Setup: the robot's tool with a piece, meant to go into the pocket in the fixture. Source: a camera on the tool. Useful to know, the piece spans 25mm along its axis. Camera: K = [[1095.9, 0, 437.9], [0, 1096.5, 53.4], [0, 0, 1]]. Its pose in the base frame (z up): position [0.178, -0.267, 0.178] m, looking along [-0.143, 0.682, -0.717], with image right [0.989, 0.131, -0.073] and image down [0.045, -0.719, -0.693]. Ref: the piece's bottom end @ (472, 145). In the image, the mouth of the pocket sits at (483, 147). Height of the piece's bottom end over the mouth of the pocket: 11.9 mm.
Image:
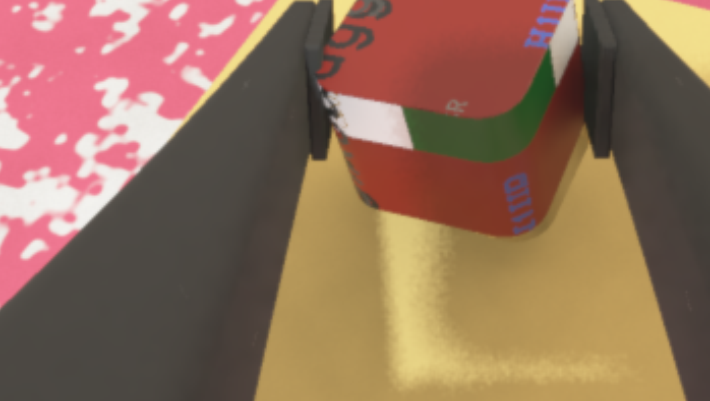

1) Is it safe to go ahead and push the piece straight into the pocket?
Not yet. Tilt the piece's upper end 6° right and 3° towards the camera, pivoting on its lower end. Roll it 2° clockwise, as seen from its upper end. Shift the piece 1.6 mm right and 9.2 mm away from the camera. Then slide it straight in.
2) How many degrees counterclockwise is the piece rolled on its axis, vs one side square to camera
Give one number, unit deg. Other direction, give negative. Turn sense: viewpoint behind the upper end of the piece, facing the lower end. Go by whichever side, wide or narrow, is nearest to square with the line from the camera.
-31
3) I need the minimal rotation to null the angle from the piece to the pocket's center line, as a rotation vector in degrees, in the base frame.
[2, 6, 0]
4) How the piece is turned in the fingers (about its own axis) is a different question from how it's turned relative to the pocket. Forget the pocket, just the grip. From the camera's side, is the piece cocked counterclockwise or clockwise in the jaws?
clockwise
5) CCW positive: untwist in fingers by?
+23°
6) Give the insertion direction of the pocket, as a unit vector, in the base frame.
[0.00, 0.00, -1.00]
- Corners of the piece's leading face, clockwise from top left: (421, 62), (598, 91), (534, 246), (342, 202)
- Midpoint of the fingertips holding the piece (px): (458, 48)
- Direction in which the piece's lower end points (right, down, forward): [0.18, 0.72, 0.68]
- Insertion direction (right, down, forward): [0.07, 0.69, 0.72]
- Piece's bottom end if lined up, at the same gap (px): (480, 99)
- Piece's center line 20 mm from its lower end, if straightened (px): (465, 54)
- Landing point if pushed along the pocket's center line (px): (476, 192)
